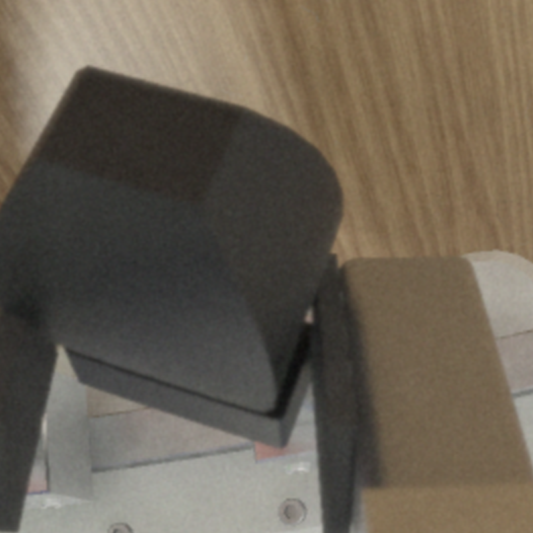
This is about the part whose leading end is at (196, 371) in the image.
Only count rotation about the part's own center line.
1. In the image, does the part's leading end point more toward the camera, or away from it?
Away
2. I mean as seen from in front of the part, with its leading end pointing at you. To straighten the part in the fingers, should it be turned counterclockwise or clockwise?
Clockwise
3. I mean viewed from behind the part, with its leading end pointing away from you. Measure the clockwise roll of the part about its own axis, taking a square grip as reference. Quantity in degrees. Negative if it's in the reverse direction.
20
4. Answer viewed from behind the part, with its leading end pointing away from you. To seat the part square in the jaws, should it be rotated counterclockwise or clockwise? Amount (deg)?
Counterclockwise, 20°
